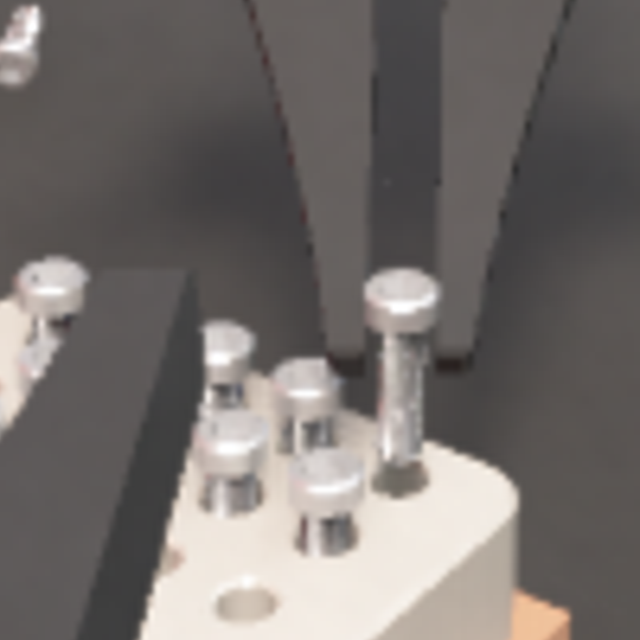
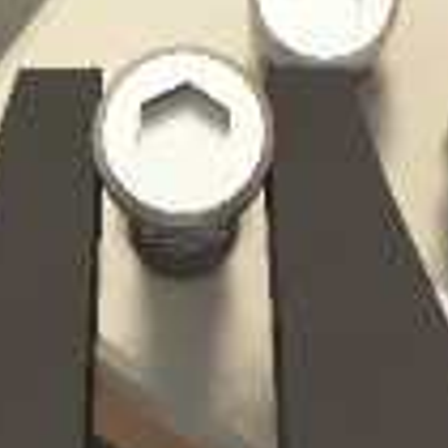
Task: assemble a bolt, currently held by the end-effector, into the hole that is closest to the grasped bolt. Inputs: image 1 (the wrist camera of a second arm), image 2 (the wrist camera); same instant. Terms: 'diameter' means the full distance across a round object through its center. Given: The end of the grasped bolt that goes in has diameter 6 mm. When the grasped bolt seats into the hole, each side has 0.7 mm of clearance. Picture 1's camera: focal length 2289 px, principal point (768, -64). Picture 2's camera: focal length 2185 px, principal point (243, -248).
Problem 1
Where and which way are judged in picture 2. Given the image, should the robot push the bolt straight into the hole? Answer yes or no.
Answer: Yes. It's lined up and straight, so guide it straight in.

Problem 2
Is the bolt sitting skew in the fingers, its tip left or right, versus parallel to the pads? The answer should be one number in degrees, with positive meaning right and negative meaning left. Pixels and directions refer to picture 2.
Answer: 0
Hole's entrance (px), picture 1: (399, 478)
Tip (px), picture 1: (399, 451)
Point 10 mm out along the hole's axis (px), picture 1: (400, 411)
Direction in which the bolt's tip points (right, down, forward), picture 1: [-0.07, 0.93, 0.36]
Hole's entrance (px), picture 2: (183, 220)
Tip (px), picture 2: (184, 208)
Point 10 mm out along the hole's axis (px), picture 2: (183, 193)
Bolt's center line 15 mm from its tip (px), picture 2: (183, 164)
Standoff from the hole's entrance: 4.1 mm
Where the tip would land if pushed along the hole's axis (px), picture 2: (184, 219)
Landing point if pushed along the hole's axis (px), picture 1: (398, 478)

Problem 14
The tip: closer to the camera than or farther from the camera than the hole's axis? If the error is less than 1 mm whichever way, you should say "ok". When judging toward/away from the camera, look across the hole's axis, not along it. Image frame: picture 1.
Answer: ok

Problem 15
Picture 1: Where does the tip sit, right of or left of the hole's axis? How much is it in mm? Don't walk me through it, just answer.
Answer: 0.1 mm left

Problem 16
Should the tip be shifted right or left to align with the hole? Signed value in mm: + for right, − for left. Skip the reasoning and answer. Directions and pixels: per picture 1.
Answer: 0.1
